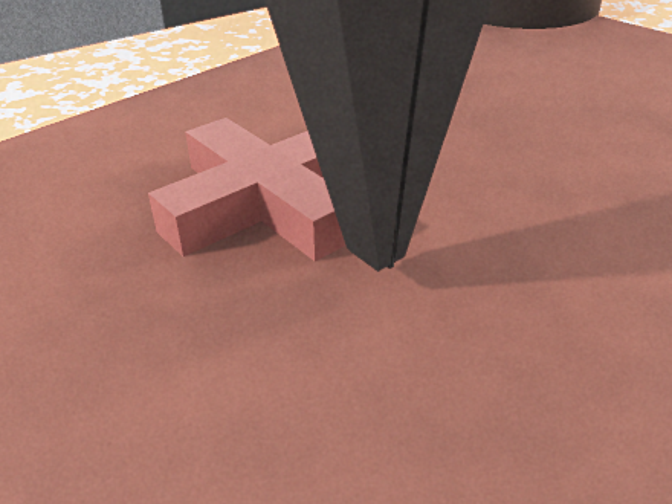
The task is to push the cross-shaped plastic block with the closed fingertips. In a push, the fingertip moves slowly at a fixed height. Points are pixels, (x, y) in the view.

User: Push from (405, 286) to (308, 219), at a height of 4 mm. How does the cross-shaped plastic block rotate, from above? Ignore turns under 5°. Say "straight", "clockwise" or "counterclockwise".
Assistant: straight

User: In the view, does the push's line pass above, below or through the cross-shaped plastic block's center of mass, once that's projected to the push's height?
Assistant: Through it

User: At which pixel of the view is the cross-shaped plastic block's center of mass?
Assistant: (266, 182)

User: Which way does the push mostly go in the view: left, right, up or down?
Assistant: left
